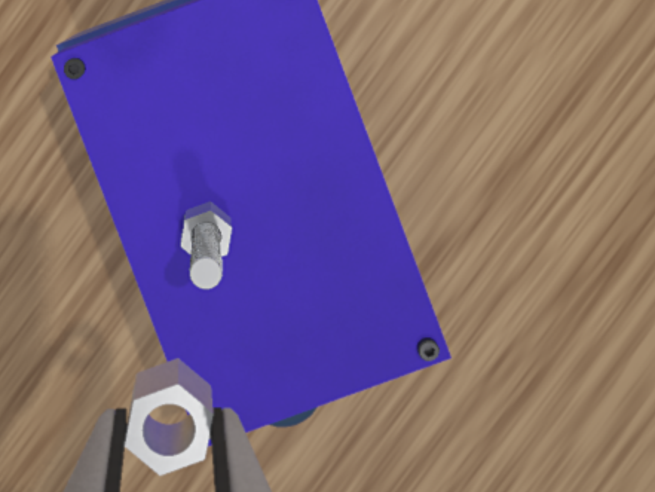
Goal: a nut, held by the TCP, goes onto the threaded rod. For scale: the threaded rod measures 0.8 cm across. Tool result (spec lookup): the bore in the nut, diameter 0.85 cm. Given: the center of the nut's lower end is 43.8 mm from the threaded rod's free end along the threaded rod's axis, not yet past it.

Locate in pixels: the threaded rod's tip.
[205, 273]

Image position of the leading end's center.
[169, 399]

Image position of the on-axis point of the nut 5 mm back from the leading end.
[169, 421]

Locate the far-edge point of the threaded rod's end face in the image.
[205, 289]

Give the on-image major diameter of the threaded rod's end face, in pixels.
32 px

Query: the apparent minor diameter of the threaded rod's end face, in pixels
31 px

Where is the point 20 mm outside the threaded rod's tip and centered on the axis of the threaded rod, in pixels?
[205, 322]

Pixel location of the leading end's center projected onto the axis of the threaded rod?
[204, 405]

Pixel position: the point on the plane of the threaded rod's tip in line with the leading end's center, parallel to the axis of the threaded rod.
[181, 269]

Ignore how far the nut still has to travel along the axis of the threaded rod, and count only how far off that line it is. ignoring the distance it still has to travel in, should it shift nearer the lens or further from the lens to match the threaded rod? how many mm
further from the lens, 1 mm

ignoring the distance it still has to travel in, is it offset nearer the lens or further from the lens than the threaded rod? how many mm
nearer the lens, 1 mm
